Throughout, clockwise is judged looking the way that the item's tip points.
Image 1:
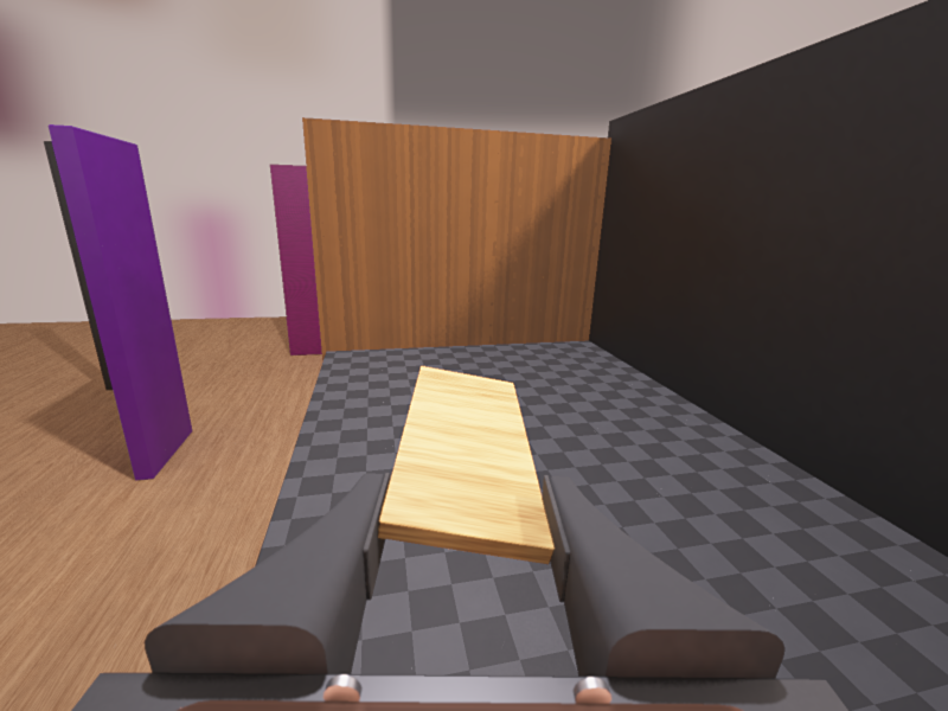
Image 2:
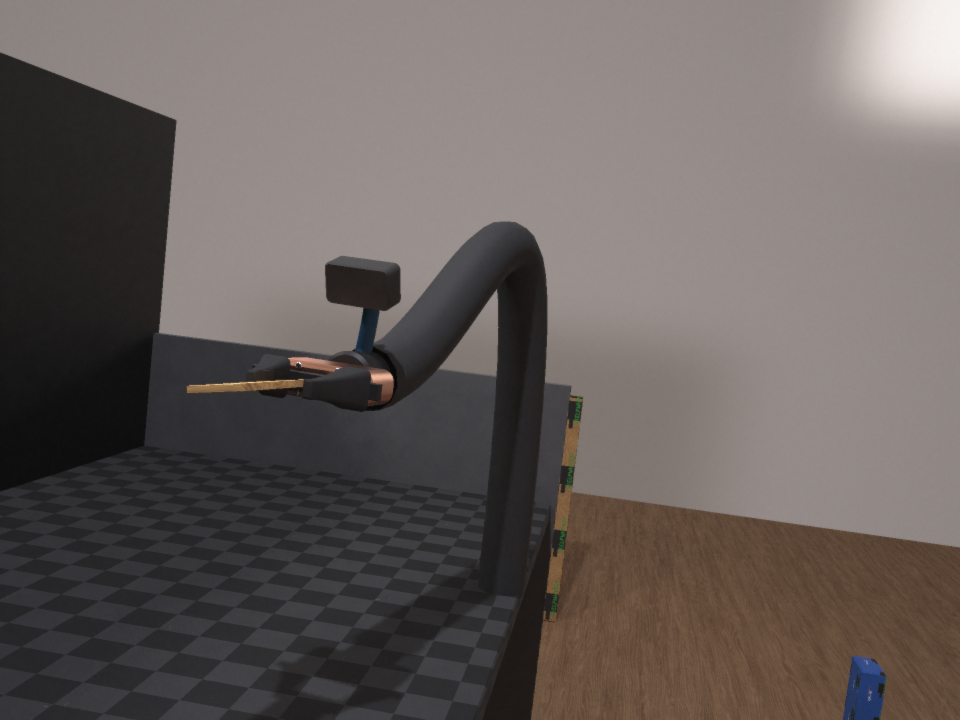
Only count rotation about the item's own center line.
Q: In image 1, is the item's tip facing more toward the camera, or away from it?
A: away
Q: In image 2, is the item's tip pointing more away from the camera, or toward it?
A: toward
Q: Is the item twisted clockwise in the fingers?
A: yes
